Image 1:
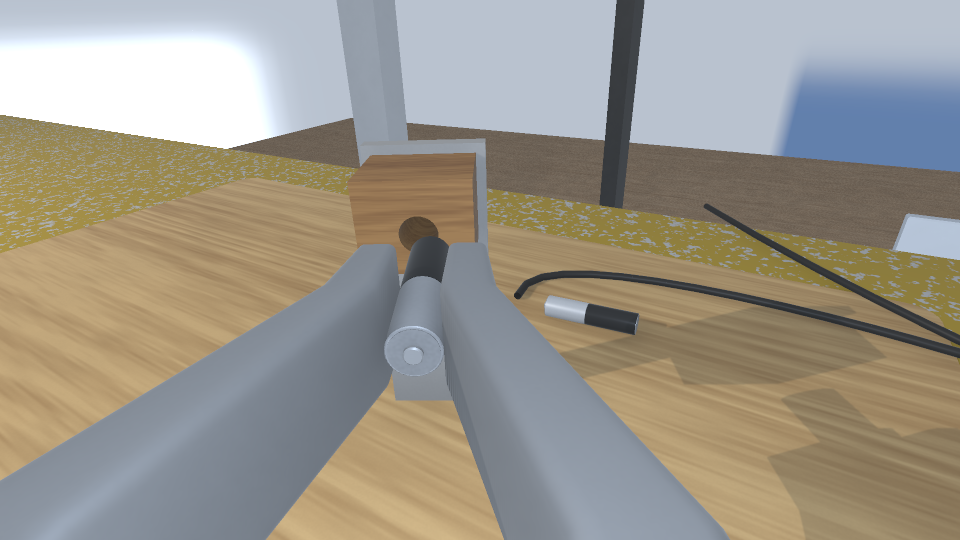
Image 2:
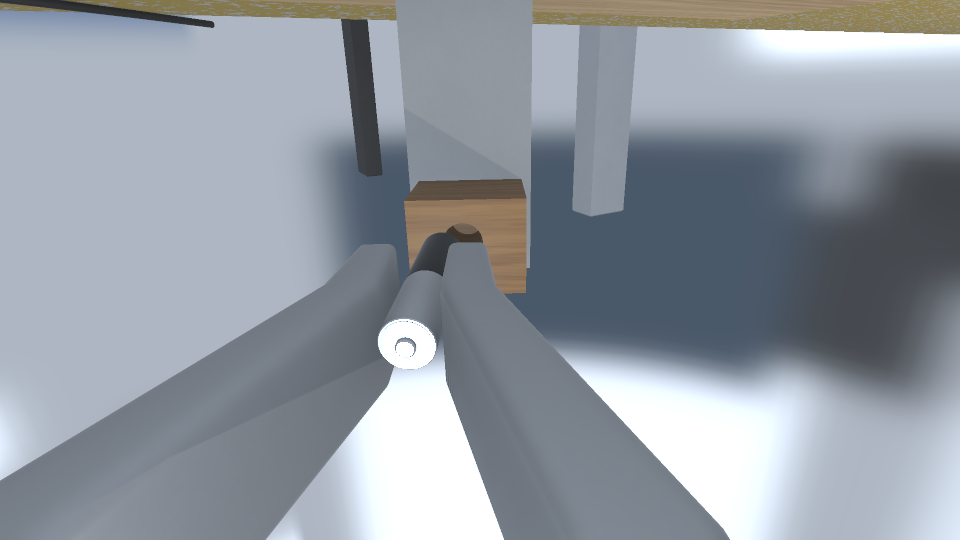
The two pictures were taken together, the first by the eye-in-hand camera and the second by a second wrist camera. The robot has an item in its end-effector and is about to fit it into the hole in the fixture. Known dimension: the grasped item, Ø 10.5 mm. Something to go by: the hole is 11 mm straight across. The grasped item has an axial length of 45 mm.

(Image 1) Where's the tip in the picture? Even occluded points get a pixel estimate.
(431, 254)
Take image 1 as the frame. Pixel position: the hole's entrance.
(418, 235)
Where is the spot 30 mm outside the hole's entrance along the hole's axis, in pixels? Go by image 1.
(400, 289)
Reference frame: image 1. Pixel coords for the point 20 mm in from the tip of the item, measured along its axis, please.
(424, 290)
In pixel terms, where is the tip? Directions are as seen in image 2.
(442, 251)
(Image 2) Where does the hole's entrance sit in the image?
(462, 242)
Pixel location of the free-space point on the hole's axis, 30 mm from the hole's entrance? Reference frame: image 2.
(454, 285)
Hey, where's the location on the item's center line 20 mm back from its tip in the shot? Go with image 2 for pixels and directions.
(429, 285)
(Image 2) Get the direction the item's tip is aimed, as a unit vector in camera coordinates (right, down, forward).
[0.07, -0.40, 0.91]
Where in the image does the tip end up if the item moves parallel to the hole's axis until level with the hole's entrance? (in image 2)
(446, 239)
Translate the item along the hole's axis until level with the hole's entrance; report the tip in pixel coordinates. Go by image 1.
(435, 238)
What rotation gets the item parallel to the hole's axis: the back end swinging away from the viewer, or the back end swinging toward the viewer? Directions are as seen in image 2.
toward
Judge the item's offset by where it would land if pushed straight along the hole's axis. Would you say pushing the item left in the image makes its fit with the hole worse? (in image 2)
Yes
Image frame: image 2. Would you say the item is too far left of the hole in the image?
Yes
